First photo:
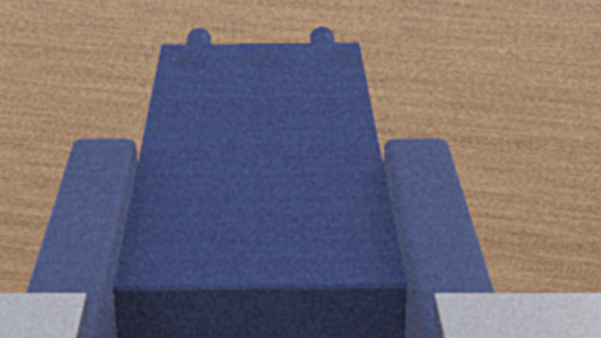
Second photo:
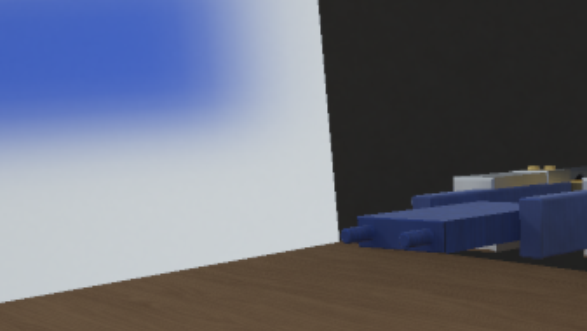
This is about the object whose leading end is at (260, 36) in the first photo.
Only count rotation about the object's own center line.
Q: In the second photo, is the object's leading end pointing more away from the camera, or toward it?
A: Toward
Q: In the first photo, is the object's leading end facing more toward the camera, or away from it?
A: Away
